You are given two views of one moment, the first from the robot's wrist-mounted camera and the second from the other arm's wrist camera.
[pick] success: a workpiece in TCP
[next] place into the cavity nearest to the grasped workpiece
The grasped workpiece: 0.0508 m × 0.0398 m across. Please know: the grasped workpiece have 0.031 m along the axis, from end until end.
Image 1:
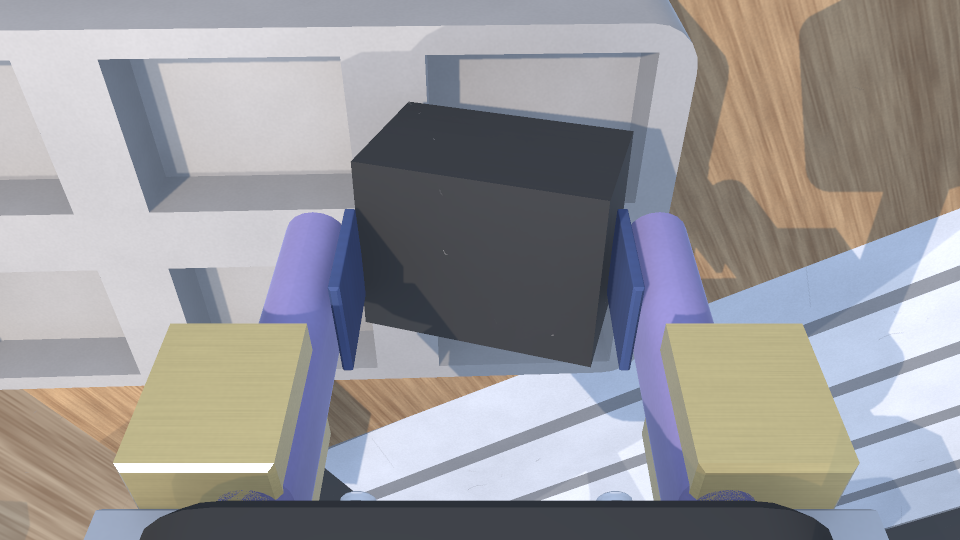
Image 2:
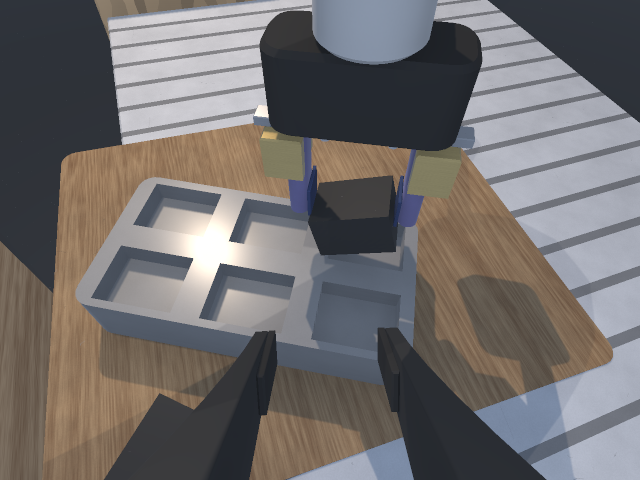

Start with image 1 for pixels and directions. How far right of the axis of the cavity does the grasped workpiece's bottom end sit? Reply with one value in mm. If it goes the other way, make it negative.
-7.7

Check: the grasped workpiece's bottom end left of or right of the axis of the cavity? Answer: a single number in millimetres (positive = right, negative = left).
-7.7

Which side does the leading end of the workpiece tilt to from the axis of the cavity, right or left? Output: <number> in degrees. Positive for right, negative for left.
+18

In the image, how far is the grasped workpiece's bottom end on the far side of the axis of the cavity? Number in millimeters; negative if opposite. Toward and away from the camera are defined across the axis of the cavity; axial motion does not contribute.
+4.9

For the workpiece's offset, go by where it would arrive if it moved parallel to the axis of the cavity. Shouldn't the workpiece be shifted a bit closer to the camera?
Yes

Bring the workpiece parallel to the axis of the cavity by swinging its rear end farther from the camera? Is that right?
yes
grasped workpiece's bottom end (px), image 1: [514, 195]
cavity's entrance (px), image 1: [538, 134]
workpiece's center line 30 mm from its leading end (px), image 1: [476, 264]
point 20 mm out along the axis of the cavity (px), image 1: [546, 181]
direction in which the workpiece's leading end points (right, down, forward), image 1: [0.28, -0.54, 0.79]
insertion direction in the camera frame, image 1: [-0.05, -0.66, 0.75]
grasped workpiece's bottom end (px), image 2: [360, 232]
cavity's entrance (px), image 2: [367, 241]
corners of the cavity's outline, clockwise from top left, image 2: [336, 213], [405, 224], [402, 271], [327, 258]
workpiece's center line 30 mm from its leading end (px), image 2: [351, 199]
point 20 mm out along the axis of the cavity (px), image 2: [371, 224]
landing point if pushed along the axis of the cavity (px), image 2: [357, 246]
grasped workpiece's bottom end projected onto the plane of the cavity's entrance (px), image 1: [509, 156]

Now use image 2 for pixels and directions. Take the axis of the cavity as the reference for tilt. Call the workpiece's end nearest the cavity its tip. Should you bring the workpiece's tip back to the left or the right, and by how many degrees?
The left, 19°

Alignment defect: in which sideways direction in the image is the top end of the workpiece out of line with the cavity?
Left
